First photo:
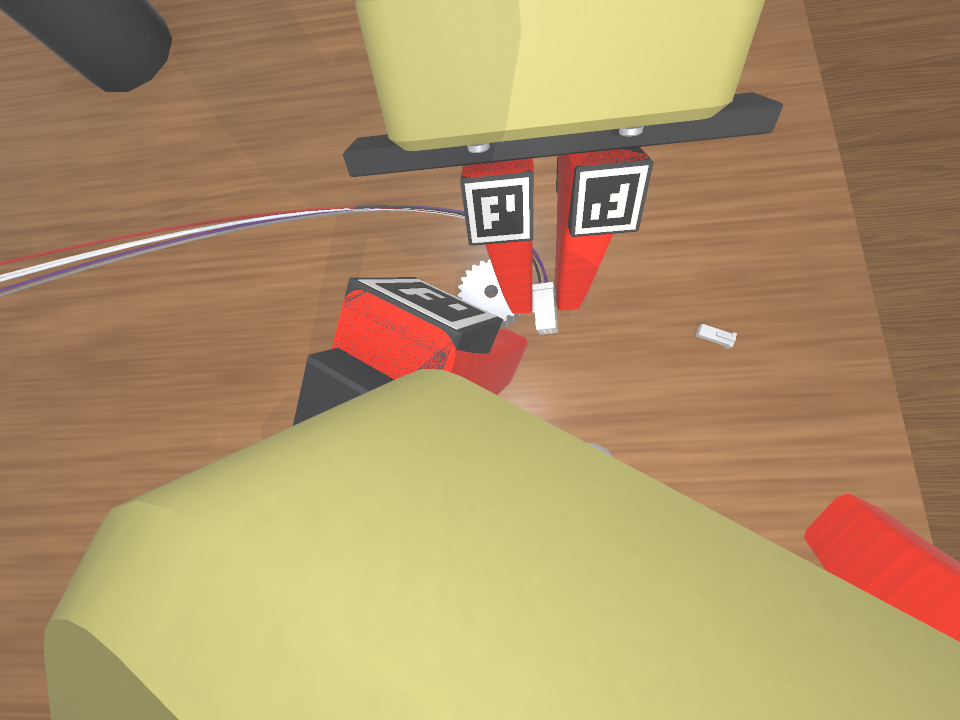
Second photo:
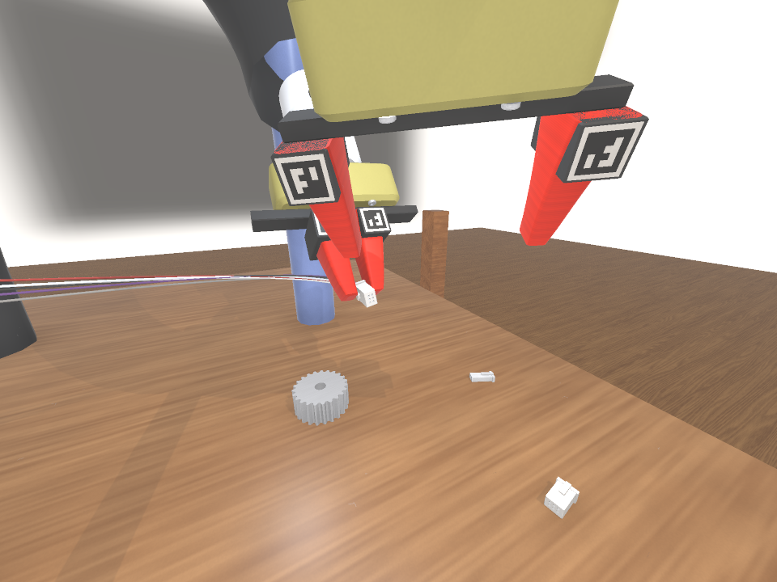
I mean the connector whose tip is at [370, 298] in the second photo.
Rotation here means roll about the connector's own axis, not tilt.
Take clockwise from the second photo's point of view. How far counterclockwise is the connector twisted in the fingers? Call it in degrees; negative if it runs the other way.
+11
